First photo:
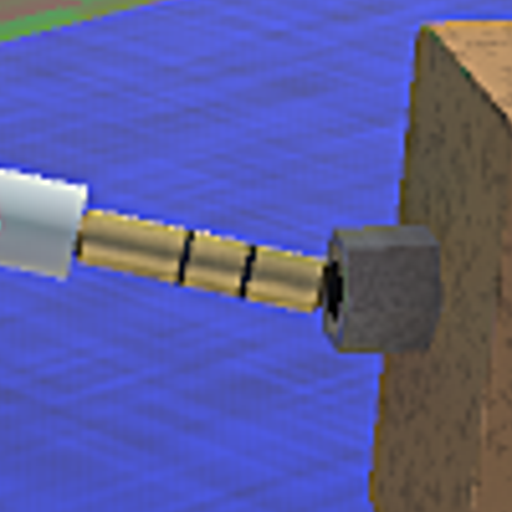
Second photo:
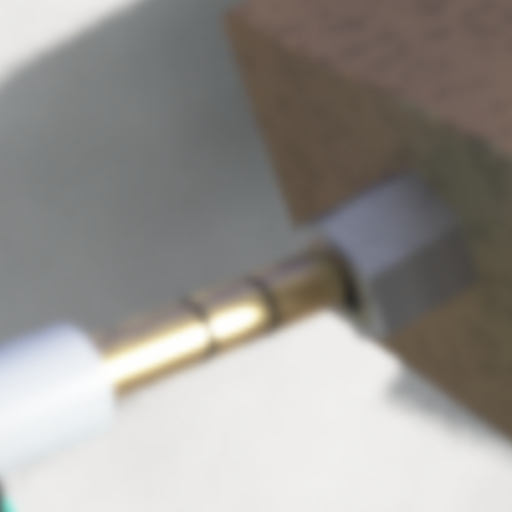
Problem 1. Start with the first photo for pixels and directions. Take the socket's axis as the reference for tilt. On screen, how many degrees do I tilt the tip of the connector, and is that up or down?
14°, up

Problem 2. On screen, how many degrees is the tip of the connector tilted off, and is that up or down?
14°, down

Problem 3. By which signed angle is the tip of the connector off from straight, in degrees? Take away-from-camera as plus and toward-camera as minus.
-12°

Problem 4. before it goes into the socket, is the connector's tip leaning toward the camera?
yes

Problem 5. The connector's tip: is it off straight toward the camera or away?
Toward, by 12°.

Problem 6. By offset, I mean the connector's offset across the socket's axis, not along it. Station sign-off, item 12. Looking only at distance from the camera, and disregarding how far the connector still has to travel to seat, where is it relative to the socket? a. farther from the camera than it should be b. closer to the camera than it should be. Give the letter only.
a
